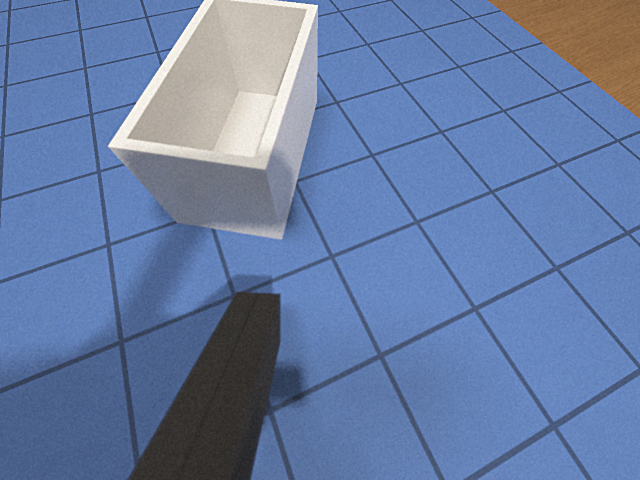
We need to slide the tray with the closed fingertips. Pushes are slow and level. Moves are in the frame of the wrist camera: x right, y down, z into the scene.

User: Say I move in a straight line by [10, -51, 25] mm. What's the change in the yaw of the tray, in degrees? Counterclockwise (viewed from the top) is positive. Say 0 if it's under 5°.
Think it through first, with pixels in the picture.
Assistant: The push goes from [259, 316] to [295, 184].
In the picture, it goes mostly up.
The center of mass is at [247, 123]. Projected to the push's height, it's at [250, 133].
The push's line passes right of the center of mass.
Pushing up, right of the center of mass, turns it counterclockwise.
Answer: 14
